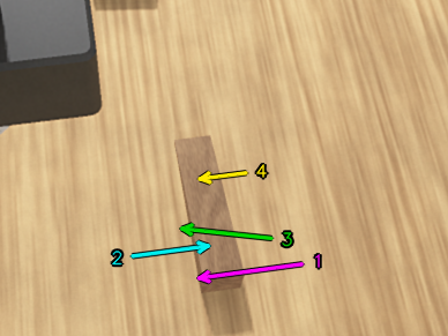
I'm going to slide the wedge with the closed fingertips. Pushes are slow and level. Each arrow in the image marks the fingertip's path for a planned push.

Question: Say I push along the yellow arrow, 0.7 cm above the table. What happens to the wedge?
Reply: It slides, and turns counterclockwise by about 20° (seen from above).
